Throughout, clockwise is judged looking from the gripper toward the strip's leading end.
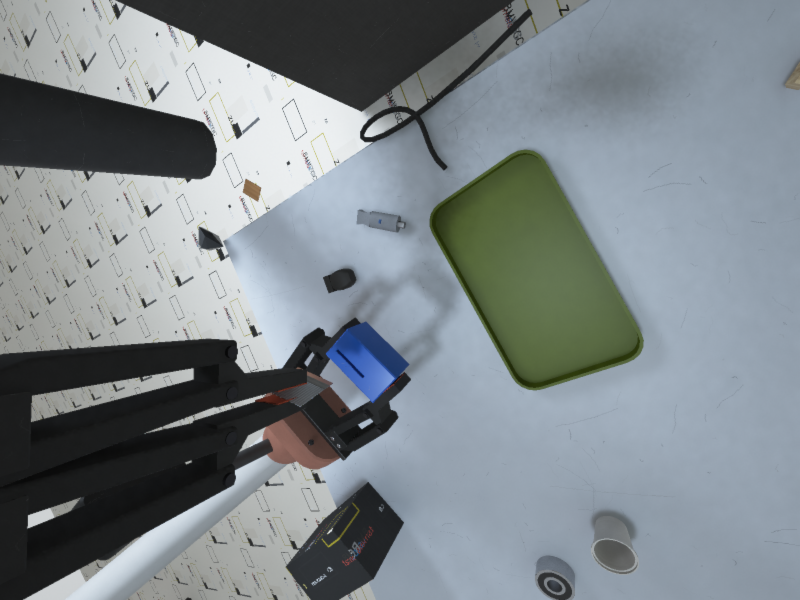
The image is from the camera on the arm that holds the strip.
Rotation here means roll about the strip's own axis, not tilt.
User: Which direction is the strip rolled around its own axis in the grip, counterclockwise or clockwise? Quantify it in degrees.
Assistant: 20 degrees clockwise

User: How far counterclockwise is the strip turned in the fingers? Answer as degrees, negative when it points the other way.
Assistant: -20
